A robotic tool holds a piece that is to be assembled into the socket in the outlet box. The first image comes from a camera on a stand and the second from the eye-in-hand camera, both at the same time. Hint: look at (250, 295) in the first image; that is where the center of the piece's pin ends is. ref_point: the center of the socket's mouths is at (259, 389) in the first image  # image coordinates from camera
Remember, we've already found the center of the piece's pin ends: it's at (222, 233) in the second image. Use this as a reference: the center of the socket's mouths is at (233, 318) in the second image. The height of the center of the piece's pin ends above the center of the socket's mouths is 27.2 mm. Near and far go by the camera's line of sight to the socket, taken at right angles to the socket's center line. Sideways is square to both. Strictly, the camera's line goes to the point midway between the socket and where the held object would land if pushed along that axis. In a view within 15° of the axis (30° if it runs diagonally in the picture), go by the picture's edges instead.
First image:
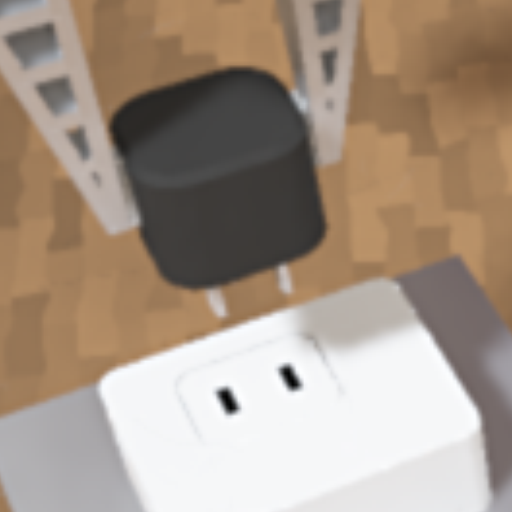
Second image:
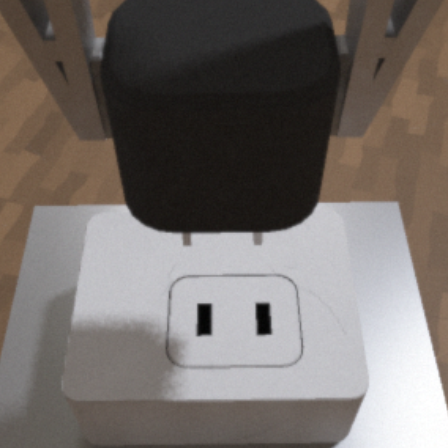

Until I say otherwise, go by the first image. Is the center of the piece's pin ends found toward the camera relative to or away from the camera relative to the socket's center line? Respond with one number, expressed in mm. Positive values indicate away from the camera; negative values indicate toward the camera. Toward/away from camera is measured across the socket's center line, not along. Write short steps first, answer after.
The first image: tip at (250, 295), socket at (259, 389)
The second image: tip at (222, 233), socket at (233, 318)
Let g be the gap along the axis, d the offset away from the first image's camera, and s the offset to the right in the first image
s ≈ 2.7 mm
In the first image it looks 17.3 mm out along the axis: 0.69 g + 0.72 d = 17.3
In the second image it looks 15.6 mm out along the axis: 0.5 g - 0.86 d + 0.12 s = 15.6
Solving: g = 27.1 mm, d = -2.0 mm
=> -2.0

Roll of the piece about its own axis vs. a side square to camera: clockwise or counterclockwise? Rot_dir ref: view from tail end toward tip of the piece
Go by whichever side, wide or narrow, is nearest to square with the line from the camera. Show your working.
Across its tip, its midline runs from (213, 308) to (286, 282)
Square to the camera, that would run from (211, 304) to (288, 287)
So it's rolled about 10° counterclockwise
=> Counterclockwise
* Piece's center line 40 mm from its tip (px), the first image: (209, 130)
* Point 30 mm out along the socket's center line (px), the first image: (231, 280)
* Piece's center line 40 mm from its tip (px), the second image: (220, 50)
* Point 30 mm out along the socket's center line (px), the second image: (235, 234)
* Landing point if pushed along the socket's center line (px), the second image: (223, 309)
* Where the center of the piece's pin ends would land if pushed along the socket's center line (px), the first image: (274, 393)
